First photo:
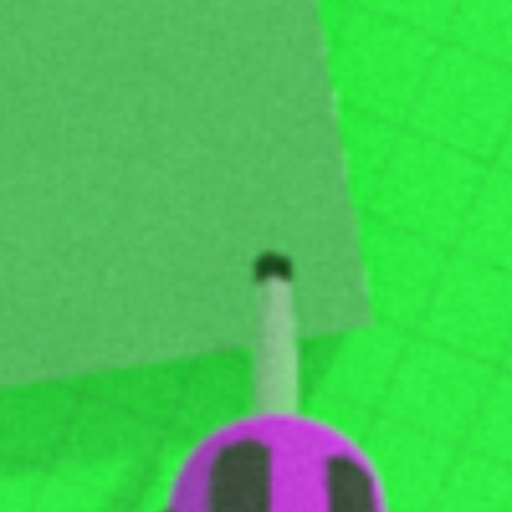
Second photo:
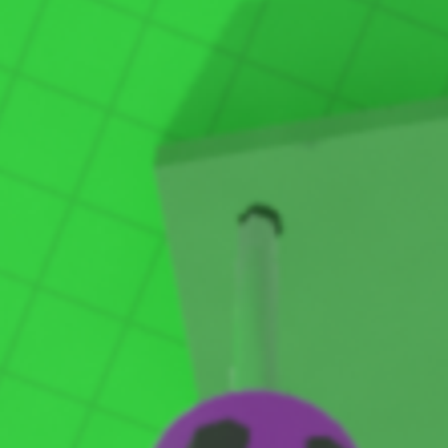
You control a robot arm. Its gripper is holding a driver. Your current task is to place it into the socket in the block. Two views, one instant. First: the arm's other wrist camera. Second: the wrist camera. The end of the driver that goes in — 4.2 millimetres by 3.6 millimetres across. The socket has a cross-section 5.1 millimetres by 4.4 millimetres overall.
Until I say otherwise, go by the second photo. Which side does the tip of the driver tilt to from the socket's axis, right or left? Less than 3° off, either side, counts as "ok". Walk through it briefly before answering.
Tip at (257, 232)
30 mm back along its center line: (256, 339)
If it were straight, that would be at (259, 330)
The difference has a component of 3.0 px left
At about 10.81 px/mm, that's 3.0 / 10.81 = 0.3 mm
Its back end leans asin(0.3 / 30) = 1° that way, so its tip points right
Answer: ok

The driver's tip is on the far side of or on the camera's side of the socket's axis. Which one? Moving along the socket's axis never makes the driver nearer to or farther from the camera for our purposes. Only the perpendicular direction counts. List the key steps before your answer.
The second photo: tip at (257, 232), socket at (260, 225)
The first photo: tip at (274, 294), socket at (271, 272)
Let g be the gap along the axis, d the offset away from the second photo's camera, and s the offset to the right in the second photo
s ≈ -0.4 mm
In the second photo it looks 0.7 mm out along the axis: 0.3 g + 0.95 d = 0.7
In the first photo it looks 2.4 mm out along the axis: 0.31 g - 0.95 d + 0.05 s = 2.4
Solving: g = 5.1 mm, d = -0.9 mm
Answer: camera's side

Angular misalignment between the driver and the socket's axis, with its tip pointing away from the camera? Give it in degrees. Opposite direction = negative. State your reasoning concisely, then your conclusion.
Tip at (257, 232)
30 mm back along its center line: (256, 339)
If it were straight, that would be at (259, 330)
The difference has a component of 8.9 px away from the camera
At about 10.15 px/mm, that's 8.9 / 10.15 = 0.9 mm
Its back end leans asin(0.9 / 30) = 2° that way, so its tip points towards the camera
Answer: -2
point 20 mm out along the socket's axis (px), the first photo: (269, 333)
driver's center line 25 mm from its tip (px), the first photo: (275, 369)
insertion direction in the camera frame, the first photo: [0.00, -0.28, 0.96]
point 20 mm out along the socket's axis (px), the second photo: (262, 285)
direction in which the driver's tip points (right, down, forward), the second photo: [0.01, -0.32, 0.95]
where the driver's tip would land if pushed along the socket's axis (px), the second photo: (256, 217)
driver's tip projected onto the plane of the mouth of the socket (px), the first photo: (274, 279)

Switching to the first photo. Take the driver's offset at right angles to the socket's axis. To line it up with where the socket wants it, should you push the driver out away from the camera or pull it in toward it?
Pull in

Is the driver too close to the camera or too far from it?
Too far
